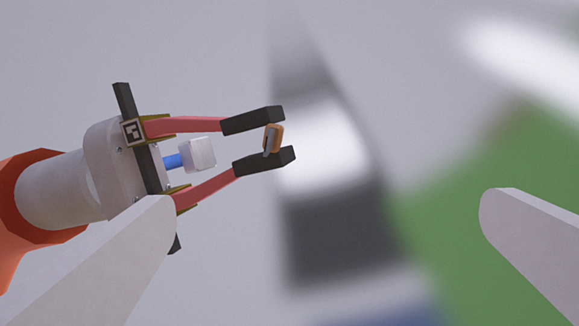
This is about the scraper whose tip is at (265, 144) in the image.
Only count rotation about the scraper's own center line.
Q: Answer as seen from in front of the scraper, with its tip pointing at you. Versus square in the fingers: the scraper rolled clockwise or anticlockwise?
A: clockwise
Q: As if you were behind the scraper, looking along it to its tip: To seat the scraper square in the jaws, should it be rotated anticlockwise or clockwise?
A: clockwise
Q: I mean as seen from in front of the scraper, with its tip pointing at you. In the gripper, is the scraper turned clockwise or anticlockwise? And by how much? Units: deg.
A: 24.9 degrees clockwise
